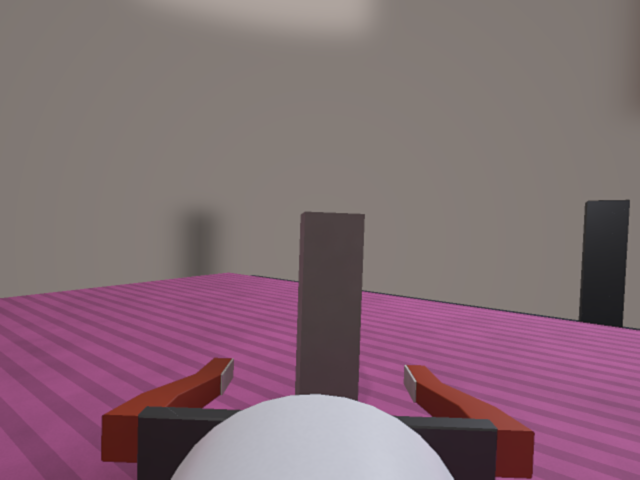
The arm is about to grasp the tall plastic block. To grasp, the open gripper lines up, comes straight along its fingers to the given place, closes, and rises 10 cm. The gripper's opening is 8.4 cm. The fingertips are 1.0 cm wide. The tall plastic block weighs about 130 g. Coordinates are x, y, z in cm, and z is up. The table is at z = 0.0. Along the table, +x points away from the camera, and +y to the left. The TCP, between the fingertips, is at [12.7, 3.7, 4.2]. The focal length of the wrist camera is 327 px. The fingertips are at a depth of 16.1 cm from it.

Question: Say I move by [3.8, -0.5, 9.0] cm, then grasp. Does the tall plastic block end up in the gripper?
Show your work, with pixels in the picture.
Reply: Open fingertips: [262, 194] and [401, 199]
Their height above the table: 13.2 cm
Way in: clear.
Between the pads: nothing. They close 0.6 cm to the side of it.
Answer: No.
